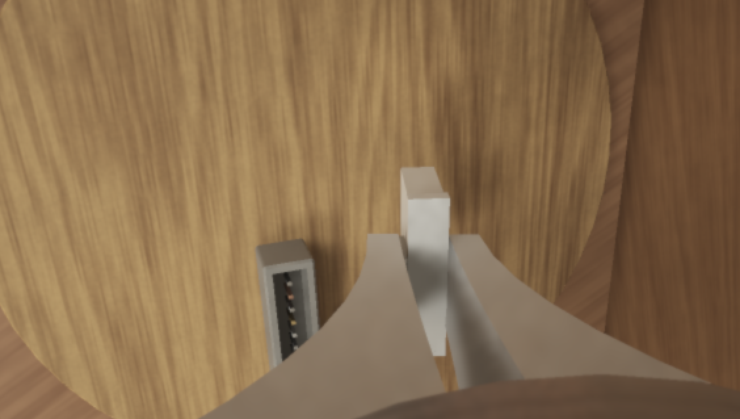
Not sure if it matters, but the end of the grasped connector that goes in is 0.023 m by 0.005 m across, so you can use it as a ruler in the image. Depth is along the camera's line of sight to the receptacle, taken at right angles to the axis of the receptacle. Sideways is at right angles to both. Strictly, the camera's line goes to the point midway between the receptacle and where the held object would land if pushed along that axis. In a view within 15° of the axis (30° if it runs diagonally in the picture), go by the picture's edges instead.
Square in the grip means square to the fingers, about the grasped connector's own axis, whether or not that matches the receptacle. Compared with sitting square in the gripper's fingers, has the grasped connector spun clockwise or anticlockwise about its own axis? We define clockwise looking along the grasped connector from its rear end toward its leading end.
anticlockwise
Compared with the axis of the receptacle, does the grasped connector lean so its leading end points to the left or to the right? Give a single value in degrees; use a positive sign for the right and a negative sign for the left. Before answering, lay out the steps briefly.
Leading end at [416, 236]
10 mm back along its center line: [423, 264]
If it were straight, that would be at [440, 263]
The difference has a component of 15.1 px to the left
At about 6.88 px/mm, that's 15.1 / 6.88 = 2.2 mm
Its rear end leans asin(2.2 / 10) = 13° that way, so its leading end points to the right
Answer: 13
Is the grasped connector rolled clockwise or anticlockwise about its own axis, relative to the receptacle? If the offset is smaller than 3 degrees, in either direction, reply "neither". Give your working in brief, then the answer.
Across its leading end, its midline runs from [400, 236] to [432, 235]
Matched to the receptacle, that would run from [400, 237] to [432, 235]
So it's rolled about 1° clockwise
Answer: neither
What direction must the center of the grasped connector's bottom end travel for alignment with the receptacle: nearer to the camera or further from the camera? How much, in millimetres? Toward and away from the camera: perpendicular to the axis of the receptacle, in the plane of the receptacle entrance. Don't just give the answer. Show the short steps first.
Leading end at [416, 236], receptacle at [295, 333]
Gap along the axis ≈ 4.6 mm
Pushed straight in, it lands at [406, 224]
Its miss has a component of 38.1 px nearer to the camera
Scale that way ≈ 5.17 px/mm
Offset = 38.1 / 5.17 = 7.4 mm
Answer: 7.4 mm further
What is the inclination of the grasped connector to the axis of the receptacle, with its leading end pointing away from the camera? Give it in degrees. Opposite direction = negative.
7
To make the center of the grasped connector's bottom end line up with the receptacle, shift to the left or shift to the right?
left
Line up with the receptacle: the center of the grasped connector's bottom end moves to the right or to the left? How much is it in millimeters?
24.8 mm left
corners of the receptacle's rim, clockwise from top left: [272, 274], [306, 268], [317, 387], [285, 394]
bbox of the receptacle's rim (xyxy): [272, 268, 317, 394]
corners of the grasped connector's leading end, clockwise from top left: [400, 167], [433, 166], [430, 299], [400, 300]
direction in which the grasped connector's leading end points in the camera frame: [-0.02, -0.42, 0.91]
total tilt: 14 degrees
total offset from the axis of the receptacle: 25.9 mm
